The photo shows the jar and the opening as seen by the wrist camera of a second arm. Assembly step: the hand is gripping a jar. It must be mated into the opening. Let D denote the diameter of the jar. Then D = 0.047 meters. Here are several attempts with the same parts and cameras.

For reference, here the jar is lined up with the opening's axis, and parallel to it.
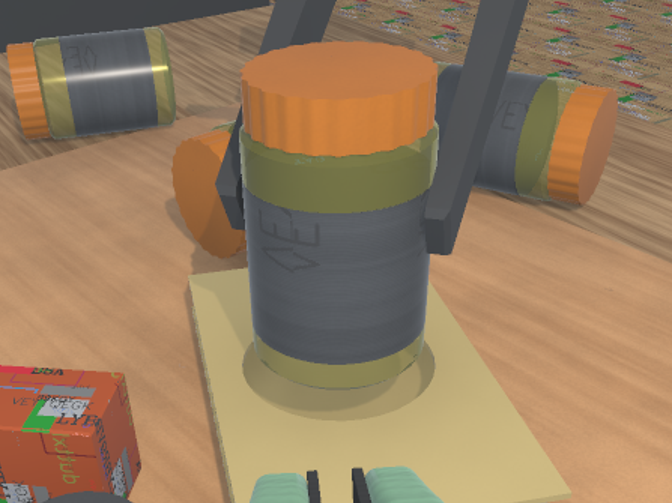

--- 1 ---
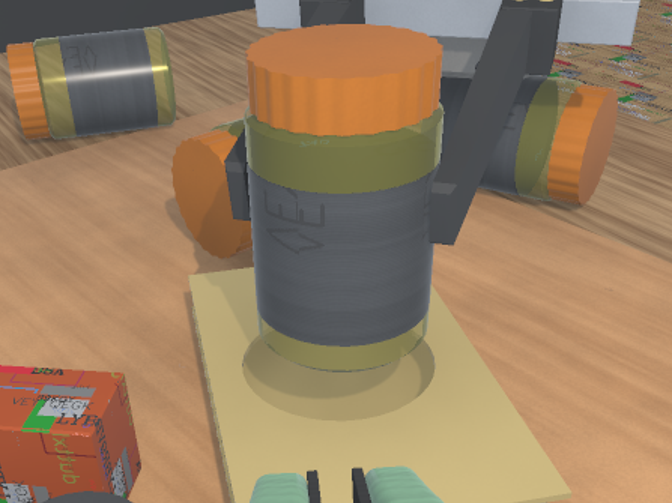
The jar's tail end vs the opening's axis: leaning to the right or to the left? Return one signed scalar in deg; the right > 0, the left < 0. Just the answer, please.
0
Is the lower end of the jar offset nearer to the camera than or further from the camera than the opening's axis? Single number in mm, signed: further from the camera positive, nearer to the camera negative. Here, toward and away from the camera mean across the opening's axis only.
3.4

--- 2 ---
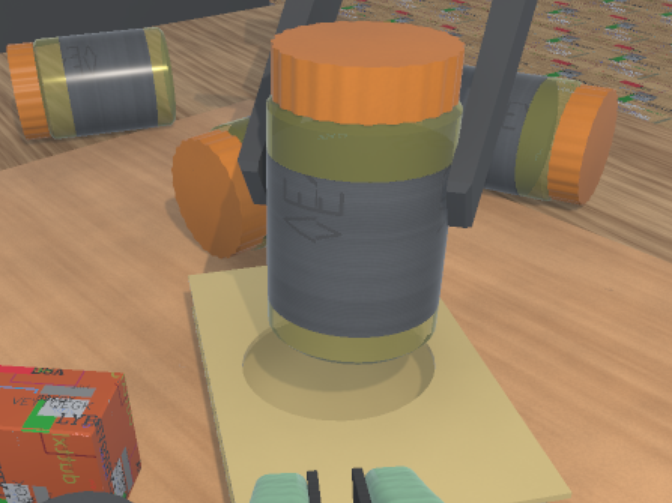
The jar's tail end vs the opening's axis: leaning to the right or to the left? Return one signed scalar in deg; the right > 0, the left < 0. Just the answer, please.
2
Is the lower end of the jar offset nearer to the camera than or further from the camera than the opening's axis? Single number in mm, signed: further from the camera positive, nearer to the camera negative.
5.7
